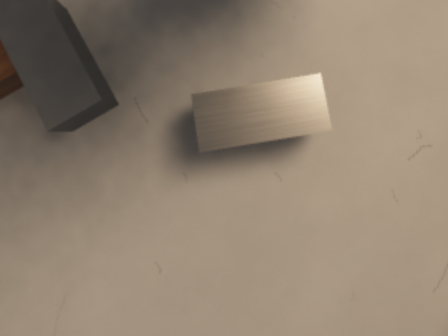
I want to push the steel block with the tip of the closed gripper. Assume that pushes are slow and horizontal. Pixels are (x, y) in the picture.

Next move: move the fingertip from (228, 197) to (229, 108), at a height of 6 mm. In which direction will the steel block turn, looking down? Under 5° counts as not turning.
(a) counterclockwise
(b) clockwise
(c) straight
b
